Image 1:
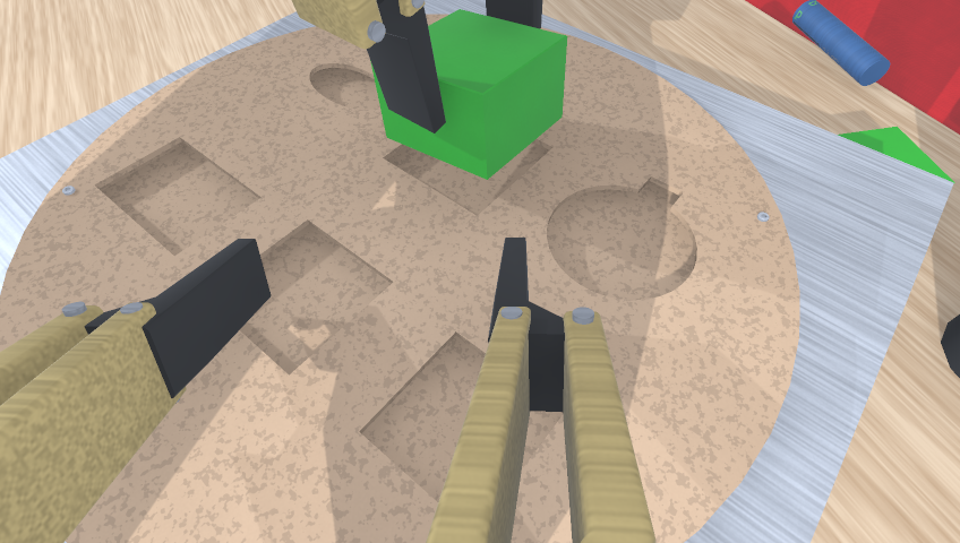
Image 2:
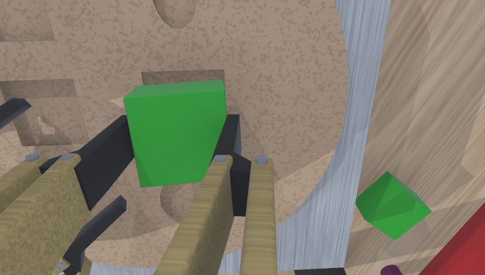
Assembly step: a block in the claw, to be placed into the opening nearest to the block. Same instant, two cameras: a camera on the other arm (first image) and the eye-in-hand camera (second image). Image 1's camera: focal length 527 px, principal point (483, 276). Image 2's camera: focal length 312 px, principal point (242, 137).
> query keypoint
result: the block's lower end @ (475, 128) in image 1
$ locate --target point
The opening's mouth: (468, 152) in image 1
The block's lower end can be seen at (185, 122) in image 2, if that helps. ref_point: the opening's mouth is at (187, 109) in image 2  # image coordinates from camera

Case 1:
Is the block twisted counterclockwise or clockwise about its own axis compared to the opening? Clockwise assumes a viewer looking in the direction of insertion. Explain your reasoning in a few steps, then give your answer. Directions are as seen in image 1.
Across its leading end, its midline runs from (428, 110) to (527, 147)
Matched to the opening, that would run from (429, 110) to (526, 148)
So it's rolled about 2° counterclockwise
=> counterclockwise

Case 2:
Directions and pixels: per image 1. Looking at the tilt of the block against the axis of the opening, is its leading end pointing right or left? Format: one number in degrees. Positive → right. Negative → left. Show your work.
Leading end at (475, 128)
30 mm back along its center line: (470, 51)
If it were straight, that would be at (475, 57)
The difference has a component of 5.1 px left
At about 2.9 px/mm, that's 5.1 / 2.9 = 1.8 mm
Its tail end leans asin(1.8 / 30) = 3° that way, so its leading end points right
=> 3

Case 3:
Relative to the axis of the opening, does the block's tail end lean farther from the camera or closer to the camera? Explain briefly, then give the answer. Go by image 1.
If it were straight, the block would be seen about 52° from end-on
It's seen about 59° from end-on
Its tail end leans 59 - 52 = 7° farther from the camera, so its leading end points closer to the camera
=> farther
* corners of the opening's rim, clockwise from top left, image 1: (382, 157), (461, 100), (553, 147), (477, 215)
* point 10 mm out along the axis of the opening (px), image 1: (468, 133)
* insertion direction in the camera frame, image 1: [-0.01, 0.58, 0.81]
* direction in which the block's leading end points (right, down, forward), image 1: [0.05, 0.68, 0.73]
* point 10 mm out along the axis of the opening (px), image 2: (185, 115)
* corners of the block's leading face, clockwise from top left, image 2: (137, 85), (222, 79), (228, 156), (151, 163)
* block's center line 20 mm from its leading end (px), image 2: (182, 133)
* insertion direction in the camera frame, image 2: [-0.04, -0.45, 0.89]
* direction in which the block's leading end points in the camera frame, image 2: [-0.10, -0.33, 0.94]
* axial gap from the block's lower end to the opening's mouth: 13.9 mm
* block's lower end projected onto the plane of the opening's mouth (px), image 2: (188, 113)
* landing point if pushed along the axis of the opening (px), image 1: (475, 155)
